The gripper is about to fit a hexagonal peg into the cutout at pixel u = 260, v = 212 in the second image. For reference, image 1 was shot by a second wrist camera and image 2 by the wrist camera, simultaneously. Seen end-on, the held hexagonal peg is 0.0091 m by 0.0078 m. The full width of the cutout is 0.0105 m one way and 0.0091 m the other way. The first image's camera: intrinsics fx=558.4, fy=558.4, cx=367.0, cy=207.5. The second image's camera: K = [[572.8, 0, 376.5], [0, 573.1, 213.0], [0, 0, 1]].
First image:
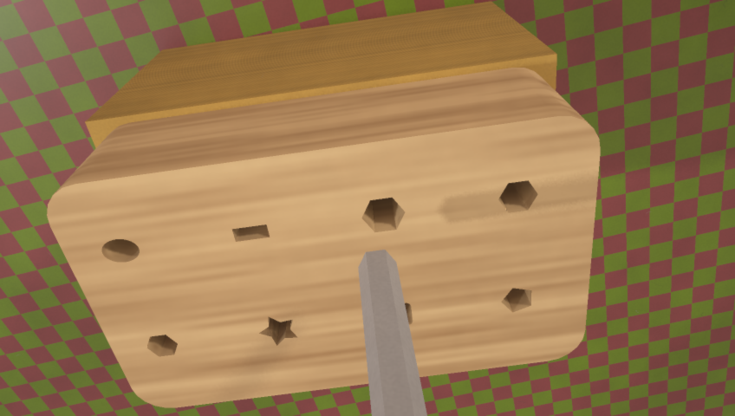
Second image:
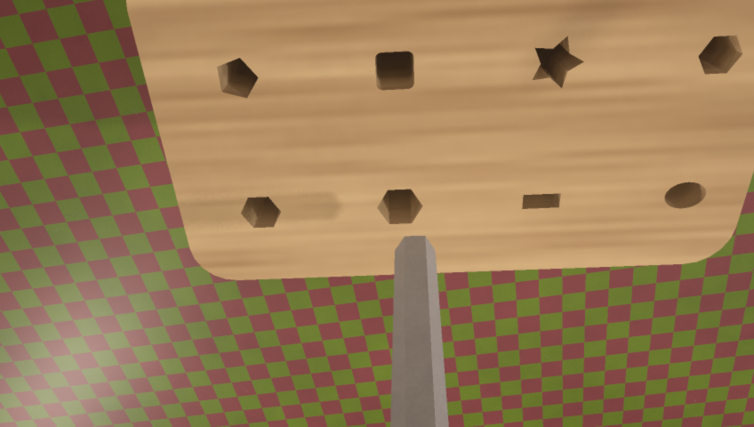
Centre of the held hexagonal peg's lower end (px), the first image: [377, 264]
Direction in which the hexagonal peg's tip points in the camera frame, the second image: [0.04, -0.54, 0.84]
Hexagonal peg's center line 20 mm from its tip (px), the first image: [385, 319]
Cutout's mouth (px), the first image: [518, 196]

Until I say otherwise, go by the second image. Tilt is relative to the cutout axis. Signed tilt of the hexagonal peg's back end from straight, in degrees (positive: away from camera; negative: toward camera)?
+2°
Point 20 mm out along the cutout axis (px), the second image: [244, 257]
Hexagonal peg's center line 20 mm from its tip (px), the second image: [416, 311]
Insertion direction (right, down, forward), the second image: [0.01, -0.51, 0.86]
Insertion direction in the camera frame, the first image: [-0.04, -0.50, 0.86]

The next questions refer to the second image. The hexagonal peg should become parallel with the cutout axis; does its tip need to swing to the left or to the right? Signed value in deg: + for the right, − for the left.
-1

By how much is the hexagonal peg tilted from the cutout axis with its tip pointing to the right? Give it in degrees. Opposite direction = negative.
1
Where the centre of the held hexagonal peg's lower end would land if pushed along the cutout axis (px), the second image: [411, 204]
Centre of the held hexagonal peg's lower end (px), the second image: [415, 250]
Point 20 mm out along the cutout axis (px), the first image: [541, 238]
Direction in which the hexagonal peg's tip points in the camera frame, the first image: [-0.07, -0.47, 0.88]
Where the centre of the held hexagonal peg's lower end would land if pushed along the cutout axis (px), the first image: [373, 218]

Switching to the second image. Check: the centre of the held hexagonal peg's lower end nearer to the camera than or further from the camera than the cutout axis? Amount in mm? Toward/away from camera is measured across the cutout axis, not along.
8.8 mm nearer
